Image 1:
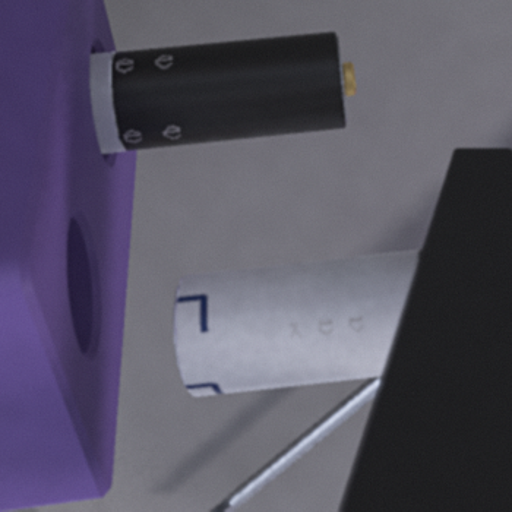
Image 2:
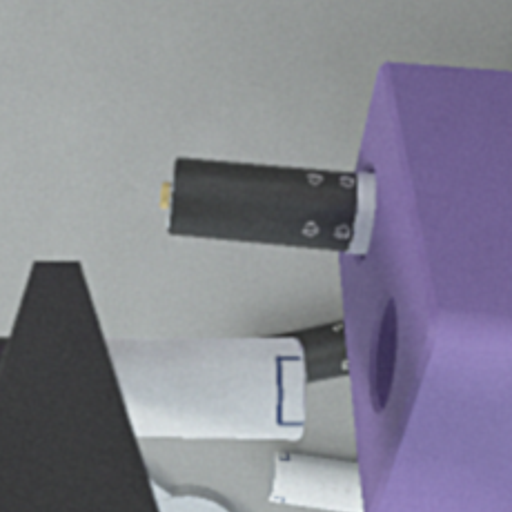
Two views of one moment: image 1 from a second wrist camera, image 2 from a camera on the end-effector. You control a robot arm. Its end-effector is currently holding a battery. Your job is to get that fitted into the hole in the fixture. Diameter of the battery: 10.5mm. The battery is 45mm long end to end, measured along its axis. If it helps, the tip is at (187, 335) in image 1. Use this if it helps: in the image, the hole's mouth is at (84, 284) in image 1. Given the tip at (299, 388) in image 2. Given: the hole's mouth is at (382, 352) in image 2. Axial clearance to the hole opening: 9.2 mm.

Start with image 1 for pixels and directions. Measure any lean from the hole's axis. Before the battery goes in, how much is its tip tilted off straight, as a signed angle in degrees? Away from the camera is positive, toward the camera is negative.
+6°
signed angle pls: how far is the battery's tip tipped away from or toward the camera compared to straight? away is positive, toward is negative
+6°
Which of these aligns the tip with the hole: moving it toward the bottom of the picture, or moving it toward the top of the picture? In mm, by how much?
Up, 5.5 mm
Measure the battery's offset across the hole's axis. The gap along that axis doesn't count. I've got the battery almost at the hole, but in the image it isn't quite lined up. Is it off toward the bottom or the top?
bottom
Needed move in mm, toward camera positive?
-4.5 mm
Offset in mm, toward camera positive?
4.5 mm
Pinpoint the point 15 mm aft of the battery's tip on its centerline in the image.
(359, 316)
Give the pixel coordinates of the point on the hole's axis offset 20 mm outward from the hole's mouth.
(308, 258)
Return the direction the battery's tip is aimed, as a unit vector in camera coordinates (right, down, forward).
[-0.99, 0.11, -0.02]
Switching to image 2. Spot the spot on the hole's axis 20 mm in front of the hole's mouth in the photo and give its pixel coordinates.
(199, 332)
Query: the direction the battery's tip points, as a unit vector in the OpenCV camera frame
[0.99, 0.00, -0.11]
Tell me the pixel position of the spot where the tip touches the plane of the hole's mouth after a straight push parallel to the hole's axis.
(389, 398)
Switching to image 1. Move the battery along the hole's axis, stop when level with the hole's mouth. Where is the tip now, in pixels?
(78, 348)
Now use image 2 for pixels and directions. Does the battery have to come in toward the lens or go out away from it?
out
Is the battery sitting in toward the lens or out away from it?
in
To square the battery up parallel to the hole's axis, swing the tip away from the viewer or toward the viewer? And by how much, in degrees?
0°
